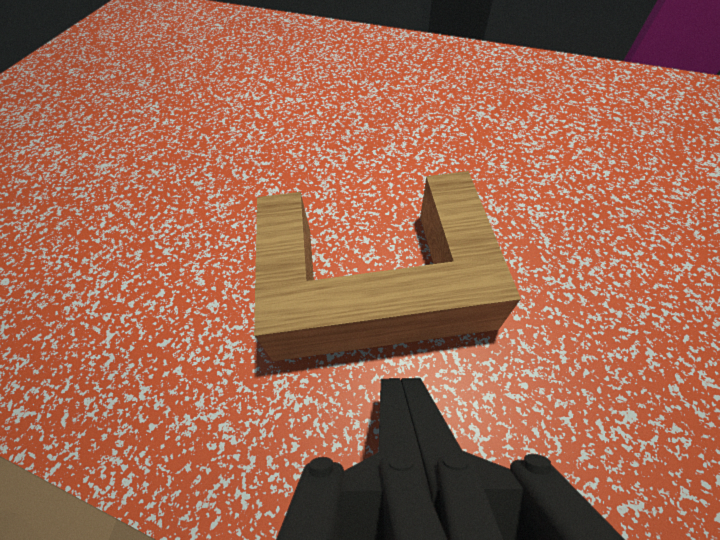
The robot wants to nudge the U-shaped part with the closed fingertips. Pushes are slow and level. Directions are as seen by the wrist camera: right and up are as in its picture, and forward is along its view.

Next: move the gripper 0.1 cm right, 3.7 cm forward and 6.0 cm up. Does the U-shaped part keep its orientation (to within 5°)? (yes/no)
no

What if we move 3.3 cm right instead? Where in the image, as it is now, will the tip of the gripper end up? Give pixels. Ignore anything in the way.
(494, 409)
